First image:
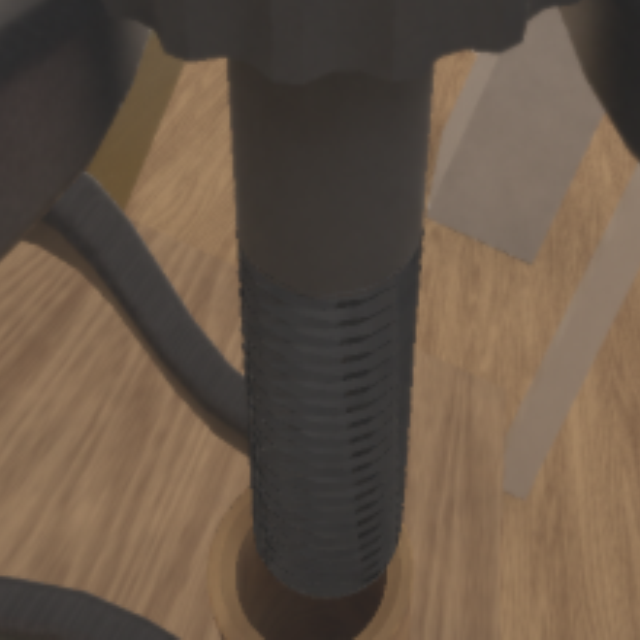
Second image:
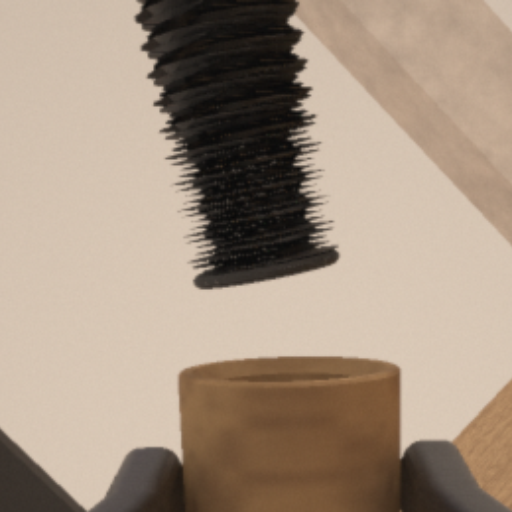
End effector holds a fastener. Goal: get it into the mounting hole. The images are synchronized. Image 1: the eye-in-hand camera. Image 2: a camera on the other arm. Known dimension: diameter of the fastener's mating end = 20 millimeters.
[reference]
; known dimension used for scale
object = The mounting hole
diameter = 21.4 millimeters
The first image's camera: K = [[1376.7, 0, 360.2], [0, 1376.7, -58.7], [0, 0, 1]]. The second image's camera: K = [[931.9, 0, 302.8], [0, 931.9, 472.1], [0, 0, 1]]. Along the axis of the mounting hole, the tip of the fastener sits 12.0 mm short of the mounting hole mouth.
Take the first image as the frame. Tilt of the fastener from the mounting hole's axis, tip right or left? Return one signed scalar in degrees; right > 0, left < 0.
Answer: -3
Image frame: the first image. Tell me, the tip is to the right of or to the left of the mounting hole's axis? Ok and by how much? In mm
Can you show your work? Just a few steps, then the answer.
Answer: Tip at (327, 528), mounting hole at (310, 566)
Gap along the axis ≈ 12.0 mm
Pushed straight in, it lands at (330, 556)
Its miss has a component of 20.5 px right
Scale that way ≈ 7.17 px/mm
Offset = 20.5 / 7.17 = 2.9 mm
Final answer: 2.9 mm right
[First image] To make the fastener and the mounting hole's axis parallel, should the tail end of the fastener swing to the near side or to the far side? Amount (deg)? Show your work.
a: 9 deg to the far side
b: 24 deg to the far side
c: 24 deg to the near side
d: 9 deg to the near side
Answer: Tip at (327, 528)
50 mm back along its center line: (329, 302)
If it were straight, that would be at (313, 372)
The difference has a component of 69.9 px to the far side
At about 8.7 px/mm, that's 69.9 / 8.7 = 8.0 mm
Its tail end leans asin(8.0 / 50) = 9° that way, so its tip points to the near side
Final answer: d
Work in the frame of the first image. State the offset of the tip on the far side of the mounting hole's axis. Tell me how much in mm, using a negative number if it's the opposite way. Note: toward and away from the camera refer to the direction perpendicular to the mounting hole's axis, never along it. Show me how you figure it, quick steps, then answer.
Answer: The first image: tip at (327, 528), mounting hole at (310, 566)
The second image: tip at (267, 274), mounting hole at (289, 368)
Let g be the gap along the axis, d the offset away from the first image's camera, and s the offset to the right in the first image
s ≈ 2.9 mm
In the first image it looks 4.3 mm out along the axis: 0.29 g + 0.96 d - 0.02 s = 4.3
In the second image it looks 12.1 mm out along the axis: 0.99 g - 0.07 d + 0.1 s = 12.1
Solving: g = 12.0 mm, d = 0.9 mm
Final answer: 0.9
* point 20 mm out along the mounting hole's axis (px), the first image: (304, 518)
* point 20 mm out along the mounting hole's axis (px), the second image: (285, 209)
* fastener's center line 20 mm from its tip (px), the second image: (236, 112)
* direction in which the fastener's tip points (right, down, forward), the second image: [0.18, 0.94, 0.28]
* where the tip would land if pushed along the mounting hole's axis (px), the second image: (270, 367)
